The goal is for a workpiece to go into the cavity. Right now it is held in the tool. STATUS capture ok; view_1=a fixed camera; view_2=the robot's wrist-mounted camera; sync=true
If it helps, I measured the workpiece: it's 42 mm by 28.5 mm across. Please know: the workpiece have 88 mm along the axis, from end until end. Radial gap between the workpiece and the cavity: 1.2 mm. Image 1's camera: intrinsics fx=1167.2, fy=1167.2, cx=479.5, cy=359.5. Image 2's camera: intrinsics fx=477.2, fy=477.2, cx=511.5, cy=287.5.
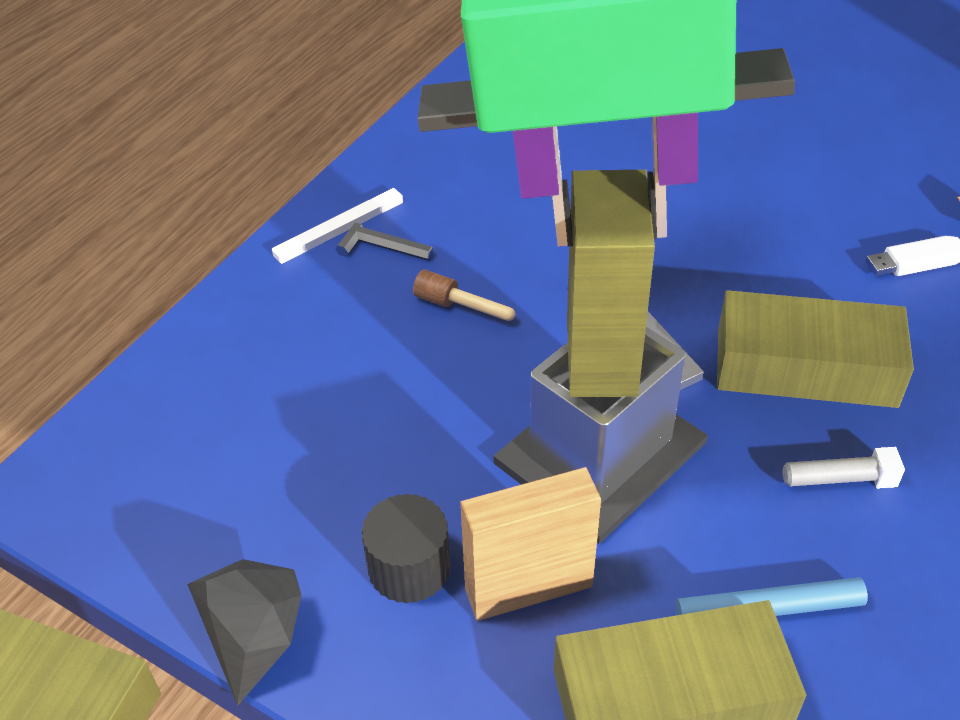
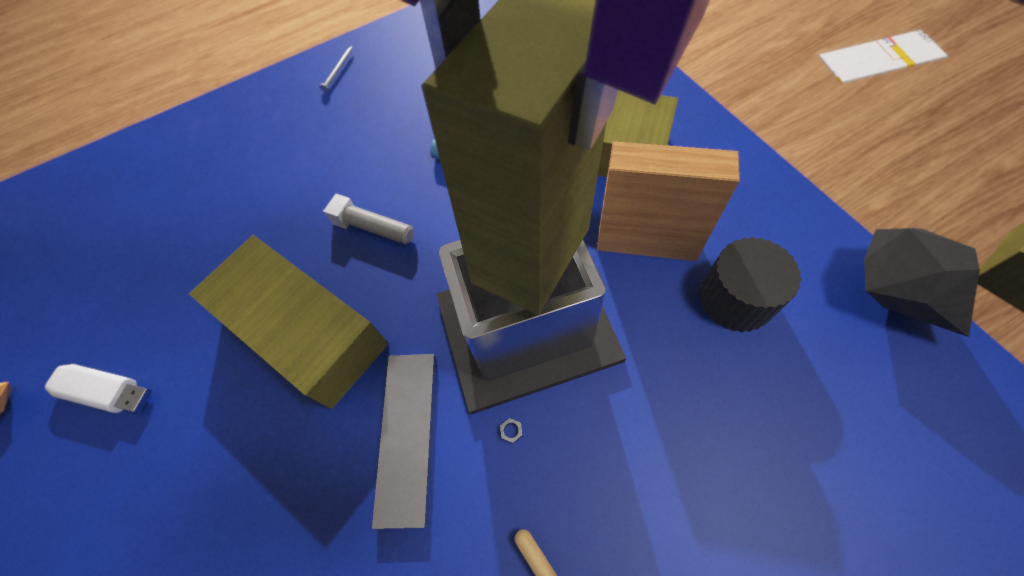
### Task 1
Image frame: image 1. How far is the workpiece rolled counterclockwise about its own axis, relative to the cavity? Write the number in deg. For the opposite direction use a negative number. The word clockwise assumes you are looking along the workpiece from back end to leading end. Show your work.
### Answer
Across its leading end, its midline runs from (569, 359) to (633, 358)
Matched to the cavity, that would run from (577, 342) to (626, 375)
So it's rolled about 43° counterclockwise
Final answer: 43
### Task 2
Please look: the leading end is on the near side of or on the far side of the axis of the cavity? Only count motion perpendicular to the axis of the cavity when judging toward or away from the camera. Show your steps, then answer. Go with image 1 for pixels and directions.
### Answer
Image 1: leading end at (601, 358), cavity at (608, 363)
Image 2: leading end at (531, 256), cavity at (519, 268)
Let g be the gap along the axis, d the offset away from image 1's camera, and s the offset to the right in image 1
s ≈ -3.3 mm
In image 1 it looks 1.5 mm out along the axis: 0.67 g + 0.74 d = 1.5
In image 2 it looks 4.2 mm out along the axis: 0.48 g - 0.65 d + 0.59 s = 4.2
Solving: g = 7.0 mm, d = -4.3 mm
Final answer: near side
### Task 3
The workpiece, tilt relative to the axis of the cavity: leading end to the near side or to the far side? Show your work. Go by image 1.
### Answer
Leading end at (601, 358)
50 mm back along its center line: (607, 278)
If it were straight, that would be at (608, 274)
The difference has a component of 3.5 px to the near side
At about 1.75 px/mm, that's 3.5 / 1.75 = 2.0 mm
Its back end leans asin(2.0 / 50) = 2° that way, so its leading end points to the far side
Final answer: far side
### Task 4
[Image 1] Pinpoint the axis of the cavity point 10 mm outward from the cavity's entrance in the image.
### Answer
(610, 347)
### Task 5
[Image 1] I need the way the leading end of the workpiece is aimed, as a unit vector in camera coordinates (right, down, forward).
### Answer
[0.04, 0.64, 0.77]
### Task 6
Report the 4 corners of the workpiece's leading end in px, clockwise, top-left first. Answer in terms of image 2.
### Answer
(525, 204), (587, 230), (538, 314), (473, 283)
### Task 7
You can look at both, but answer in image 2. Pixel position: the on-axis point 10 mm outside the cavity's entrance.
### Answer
(517, 256)
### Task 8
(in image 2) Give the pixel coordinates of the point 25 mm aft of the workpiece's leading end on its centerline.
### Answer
(530, 216)
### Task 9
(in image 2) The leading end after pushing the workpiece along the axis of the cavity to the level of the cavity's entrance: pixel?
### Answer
(532, 265)
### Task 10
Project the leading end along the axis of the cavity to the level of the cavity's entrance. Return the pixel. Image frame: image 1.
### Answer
(600, 369)
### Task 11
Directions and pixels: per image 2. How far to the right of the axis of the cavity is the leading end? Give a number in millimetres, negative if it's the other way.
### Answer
5.3
